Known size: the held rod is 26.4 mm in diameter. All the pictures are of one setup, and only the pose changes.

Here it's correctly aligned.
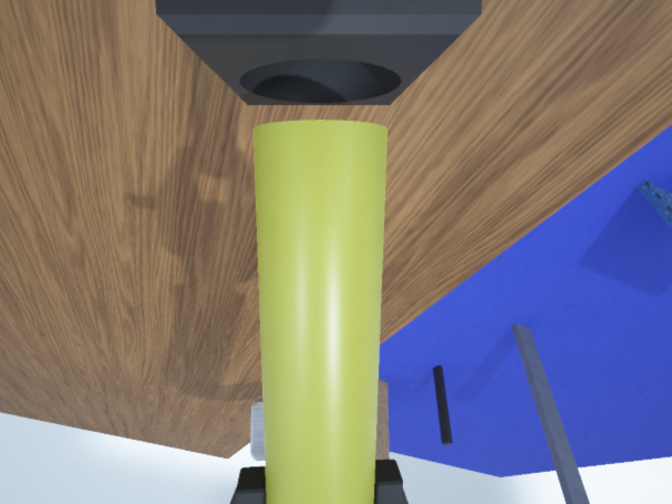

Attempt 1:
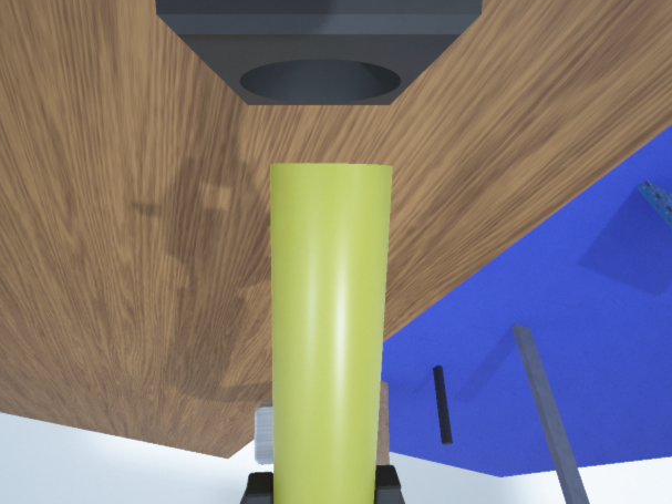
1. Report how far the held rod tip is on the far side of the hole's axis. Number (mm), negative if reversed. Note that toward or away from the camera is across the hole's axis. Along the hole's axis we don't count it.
+5.2
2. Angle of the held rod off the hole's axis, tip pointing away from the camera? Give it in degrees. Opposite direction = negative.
0
